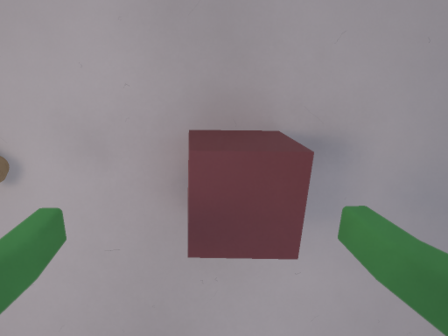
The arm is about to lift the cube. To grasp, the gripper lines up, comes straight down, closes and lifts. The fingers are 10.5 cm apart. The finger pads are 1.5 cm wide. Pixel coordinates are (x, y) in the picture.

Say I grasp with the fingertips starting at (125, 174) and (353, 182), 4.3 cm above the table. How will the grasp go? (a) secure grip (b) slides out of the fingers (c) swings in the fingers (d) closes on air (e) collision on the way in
a
